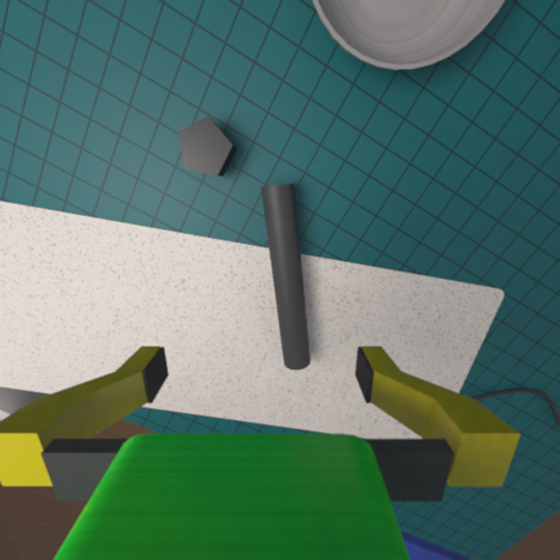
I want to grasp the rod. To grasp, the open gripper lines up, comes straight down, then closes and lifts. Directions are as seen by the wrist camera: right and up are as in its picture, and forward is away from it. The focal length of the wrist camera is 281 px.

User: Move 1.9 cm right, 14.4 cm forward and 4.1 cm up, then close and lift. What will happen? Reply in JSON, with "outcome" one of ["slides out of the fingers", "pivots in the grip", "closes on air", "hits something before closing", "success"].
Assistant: {"outcome": "success"}

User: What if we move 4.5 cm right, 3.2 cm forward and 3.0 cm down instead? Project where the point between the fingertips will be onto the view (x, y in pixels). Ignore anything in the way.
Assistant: (337, 393)

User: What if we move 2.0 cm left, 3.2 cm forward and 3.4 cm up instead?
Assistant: (232, 290)

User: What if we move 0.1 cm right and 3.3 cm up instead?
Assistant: (262, 295)

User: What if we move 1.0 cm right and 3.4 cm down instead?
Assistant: (280, 429)

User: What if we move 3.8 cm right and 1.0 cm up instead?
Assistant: (336, 339)

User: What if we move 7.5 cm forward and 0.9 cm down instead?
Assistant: (267, 344)

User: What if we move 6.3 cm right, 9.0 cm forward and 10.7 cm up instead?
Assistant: (344, 199)

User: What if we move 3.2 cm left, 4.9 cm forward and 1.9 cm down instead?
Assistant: (218, 367)
